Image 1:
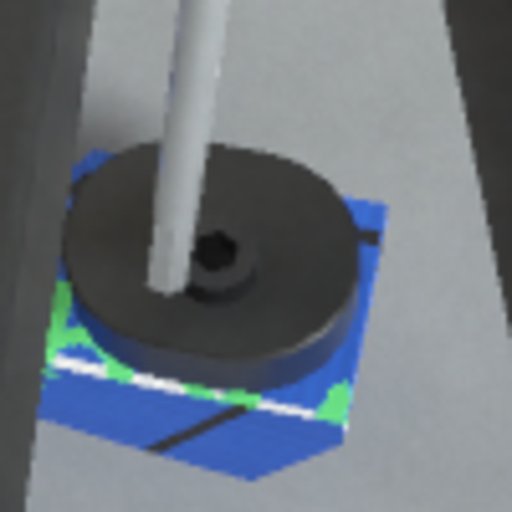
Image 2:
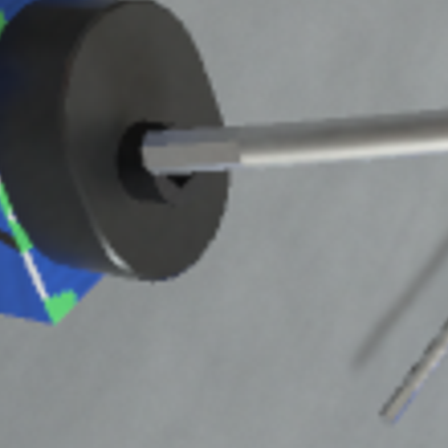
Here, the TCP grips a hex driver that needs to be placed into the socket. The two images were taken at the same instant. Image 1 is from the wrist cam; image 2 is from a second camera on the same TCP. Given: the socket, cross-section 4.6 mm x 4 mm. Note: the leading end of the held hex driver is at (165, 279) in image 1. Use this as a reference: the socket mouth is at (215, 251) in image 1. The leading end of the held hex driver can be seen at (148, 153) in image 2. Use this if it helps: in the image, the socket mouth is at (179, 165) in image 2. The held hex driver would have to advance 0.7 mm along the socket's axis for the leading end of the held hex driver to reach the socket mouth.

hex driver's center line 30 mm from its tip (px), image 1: (195, 67)
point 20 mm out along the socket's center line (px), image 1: (209, 174)
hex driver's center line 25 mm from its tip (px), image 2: (398, 135)
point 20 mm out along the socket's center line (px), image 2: (345, 180)
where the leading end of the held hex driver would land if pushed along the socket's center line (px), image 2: (143, 152)
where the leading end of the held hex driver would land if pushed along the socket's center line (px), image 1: (166, 282)
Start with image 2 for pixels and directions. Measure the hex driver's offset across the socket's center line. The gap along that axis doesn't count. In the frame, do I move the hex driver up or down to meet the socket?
down
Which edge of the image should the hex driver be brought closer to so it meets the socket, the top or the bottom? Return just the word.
bottom
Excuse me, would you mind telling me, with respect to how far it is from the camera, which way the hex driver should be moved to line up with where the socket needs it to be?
Farther from the camera
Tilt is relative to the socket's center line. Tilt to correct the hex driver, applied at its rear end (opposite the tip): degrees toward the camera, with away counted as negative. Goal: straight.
18°
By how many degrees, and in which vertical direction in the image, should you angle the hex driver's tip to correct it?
9° up
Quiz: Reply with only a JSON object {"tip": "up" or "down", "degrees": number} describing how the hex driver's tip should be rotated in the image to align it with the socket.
{"tip": "up", "degrees": 9}
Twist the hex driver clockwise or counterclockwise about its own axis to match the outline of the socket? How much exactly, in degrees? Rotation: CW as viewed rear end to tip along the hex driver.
Hard to tell from this view: probably between 34° clockwise and 4° clockwise. A closer look or another angle would help.
